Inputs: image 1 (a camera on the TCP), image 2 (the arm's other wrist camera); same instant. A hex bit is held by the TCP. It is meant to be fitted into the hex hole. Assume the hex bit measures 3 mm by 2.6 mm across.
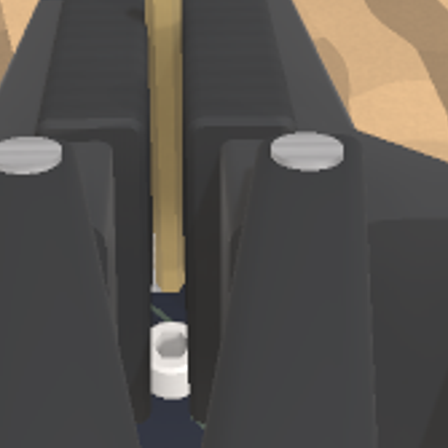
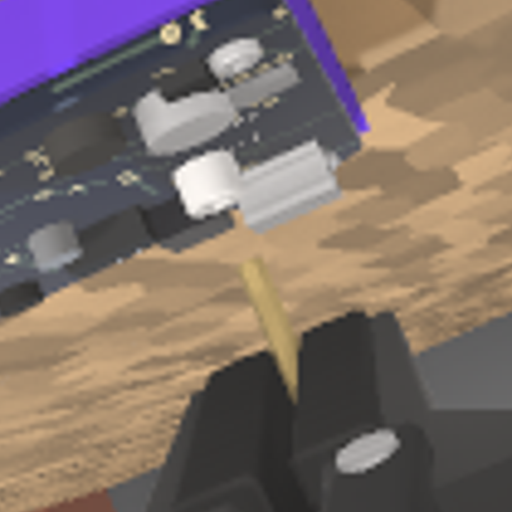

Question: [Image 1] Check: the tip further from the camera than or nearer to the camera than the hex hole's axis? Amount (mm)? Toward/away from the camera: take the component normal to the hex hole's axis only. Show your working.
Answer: Image 1: tip at (170, 282), hex hole at (171, 344)
Image 2: tip at (248, 261), hex hole at (219, 204)
Let g be the gap along the axis, d the offset away from image 1's camera, and s the offset to the right in image 1
s ≈ -0.1 mm
In image 1 it looks 6.1 mm out along the axis: 0.6 g + 0.8 d = 6.1
In image 2 it looks 6.7 mm out along the axis: 0.98 g + 0.21 d + 0.04 s = 6.7
Solving: g = 6.2 mm, d = 3.0 mm
Answer: 3.0 mm further
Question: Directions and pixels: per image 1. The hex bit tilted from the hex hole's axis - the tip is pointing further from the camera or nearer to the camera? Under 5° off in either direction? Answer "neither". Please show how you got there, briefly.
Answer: If it were straight, the hex bit would be seen about 39° from end-on
It's seen about 38° from end-on
Its back end leans 39 - 38 = 1° nearer to the camera, so its tip points further from the camera
Answer: neither
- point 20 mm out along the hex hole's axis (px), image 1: (169, 212)
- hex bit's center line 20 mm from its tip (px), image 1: (166, 146)
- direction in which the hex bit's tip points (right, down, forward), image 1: [0.02, 0.76, 0.65]
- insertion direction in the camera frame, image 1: [0.02, 0.77, 0.63]
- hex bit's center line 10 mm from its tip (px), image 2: (285, 349)
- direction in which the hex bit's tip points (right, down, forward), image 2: [-0.39, -0.91, 0.11]
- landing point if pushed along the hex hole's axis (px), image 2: (226, 208)
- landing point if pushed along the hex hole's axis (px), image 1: (170, 321)
